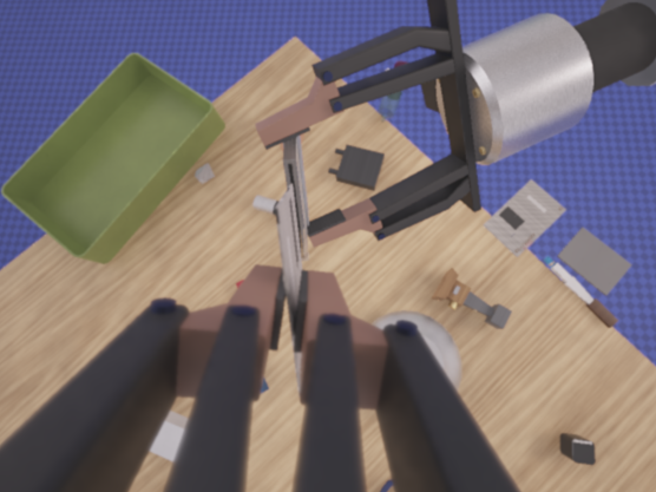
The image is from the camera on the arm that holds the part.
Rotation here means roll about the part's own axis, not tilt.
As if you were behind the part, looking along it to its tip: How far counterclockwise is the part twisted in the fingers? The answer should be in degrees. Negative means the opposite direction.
13

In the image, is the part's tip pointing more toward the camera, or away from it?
Away

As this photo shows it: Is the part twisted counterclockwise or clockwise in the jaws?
Counterclockwise

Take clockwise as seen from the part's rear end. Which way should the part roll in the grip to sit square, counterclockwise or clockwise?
Clockwise

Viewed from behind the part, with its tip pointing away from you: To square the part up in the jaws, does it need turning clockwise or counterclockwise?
Clockwise
